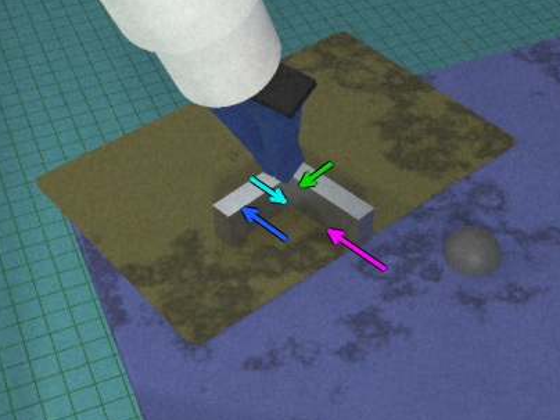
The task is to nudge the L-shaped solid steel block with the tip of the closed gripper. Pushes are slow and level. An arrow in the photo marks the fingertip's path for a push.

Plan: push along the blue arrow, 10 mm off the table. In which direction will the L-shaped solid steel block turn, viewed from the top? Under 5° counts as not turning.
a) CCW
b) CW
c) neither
b
